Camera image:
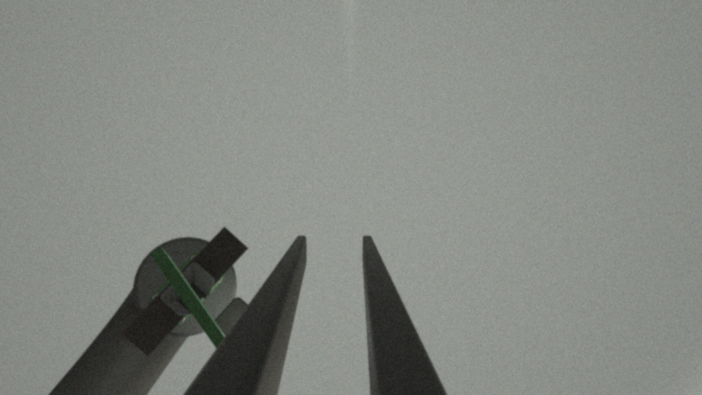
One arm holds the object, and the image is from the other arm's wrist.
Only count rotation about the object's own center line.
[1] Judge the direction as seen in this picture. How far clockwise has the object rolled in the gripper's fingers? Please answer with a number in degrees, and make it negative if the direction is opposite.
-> 13

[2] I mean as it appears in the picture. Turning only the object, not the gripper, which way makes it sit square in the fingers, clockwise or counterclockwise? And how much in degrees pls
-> counterclockwise, 13°

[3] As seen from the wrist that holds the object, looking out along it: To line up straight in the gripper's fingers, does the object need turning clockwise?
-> yes
